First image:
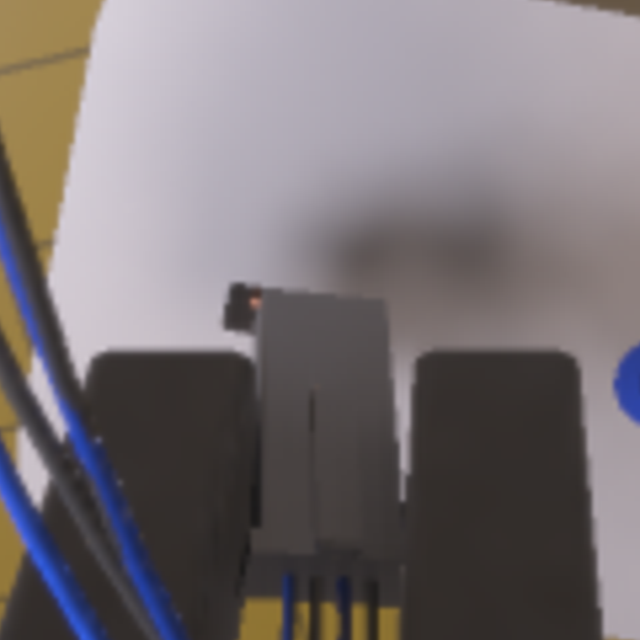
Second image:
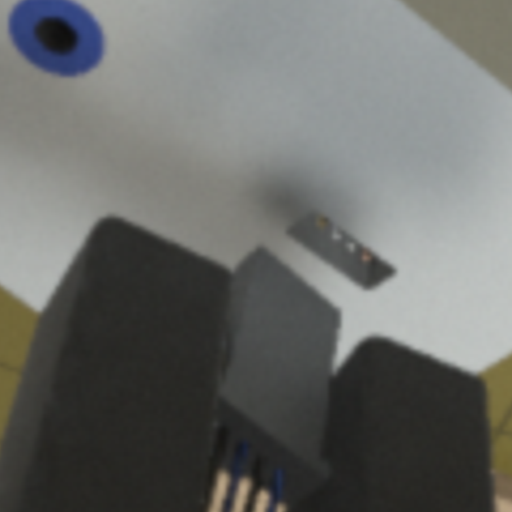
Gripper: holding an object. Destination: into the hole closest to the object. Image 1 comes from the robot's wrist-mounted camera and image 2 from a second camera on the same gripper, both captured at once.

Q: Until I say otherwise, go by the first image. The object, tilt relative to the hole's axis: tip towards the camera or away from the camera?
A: towards
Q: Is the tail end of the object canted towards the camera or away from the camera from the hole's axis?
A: away
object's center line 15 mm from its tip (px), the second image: [269, 375]
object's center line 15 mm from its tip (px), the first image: [325, 450]
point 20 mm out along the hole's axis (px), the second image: [307, 404]
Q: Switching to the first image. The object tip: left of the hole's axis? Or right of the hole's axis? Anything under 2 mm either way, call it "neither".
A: right
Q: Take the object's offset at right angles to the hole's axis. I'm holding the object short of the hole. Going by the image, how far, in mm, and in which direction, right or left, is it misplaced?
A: 3.0 mm, right
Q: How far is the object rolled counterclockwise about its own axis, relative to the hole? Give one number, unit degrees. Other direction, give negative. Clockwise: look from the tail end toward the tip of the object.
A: -0.1
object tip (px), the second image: [287, 290]
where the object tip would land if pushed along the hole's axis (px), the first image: [323, 282]
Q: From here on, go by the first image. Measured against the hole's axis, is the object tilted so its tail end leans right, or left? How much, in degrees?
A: 5.8° right
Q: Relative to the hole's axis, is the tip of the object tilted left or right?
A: left
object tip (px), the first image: [320, 310]
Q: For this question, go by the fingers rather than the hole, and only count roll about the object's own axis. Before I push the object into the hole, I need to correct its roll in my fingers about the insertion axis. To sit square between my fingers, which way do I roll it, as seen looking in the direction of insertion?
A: Counterclockwise
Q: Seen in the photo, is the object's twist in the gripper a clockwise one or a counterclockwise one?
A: It's a clockwise twist.
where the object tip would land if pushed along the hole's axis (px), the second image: [296, 255]
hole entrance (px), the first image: [286, 316]
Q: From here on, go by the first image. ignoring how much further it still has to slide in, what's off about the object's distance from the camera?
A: it's too close
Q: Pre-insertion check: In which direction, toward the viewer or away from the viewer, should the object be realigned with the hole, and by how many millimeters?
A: Away from the viewer, 3.7 mm
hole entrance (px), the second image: [341, 252]
